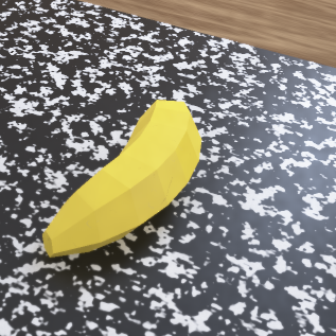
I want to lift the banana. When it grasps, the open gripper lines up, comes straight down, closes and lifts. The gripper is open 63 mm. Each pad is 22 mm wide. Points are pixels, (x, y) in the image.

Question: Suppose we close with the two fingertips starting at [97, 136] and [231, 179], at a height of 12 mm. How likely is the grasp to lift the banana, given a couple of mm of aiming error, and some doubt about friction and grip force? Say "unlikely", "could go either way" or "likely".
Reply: could go either way
